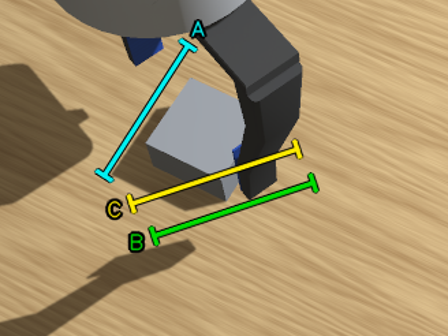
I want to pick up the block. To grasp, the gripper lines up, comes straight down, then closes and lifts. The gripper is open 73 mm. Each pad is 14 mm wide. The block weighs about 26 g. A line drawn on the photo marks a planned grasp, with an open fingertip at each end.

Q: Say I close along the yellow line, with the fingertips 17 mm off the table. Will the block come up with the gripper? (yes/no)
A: no
